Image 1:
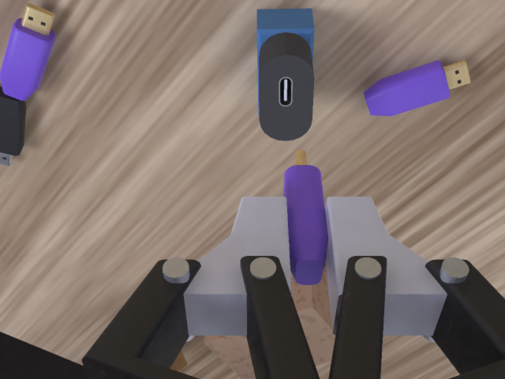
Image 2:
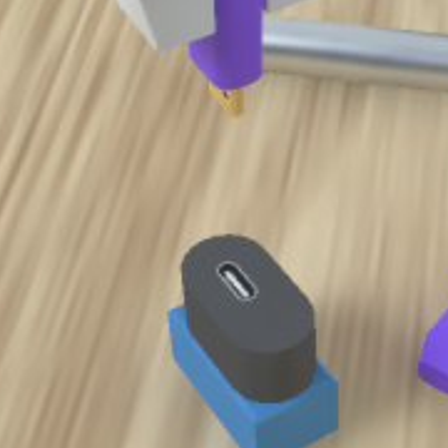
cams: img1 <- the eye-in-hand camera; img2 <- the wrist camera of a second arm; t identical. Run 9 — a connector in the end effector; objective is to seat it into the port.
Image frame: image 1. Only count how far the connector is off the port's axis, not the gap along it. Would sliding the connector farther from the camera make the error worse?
No

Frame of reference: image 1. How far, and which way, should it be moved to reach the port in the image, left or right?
3 mm left

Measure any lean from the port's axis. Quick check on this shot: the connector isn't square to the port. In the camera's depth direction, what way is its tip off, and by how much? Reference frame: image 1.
Toward the camera, 2.6°

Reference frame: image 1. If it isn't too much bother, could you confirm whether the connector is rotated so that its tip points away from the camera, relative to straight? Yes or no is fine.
No
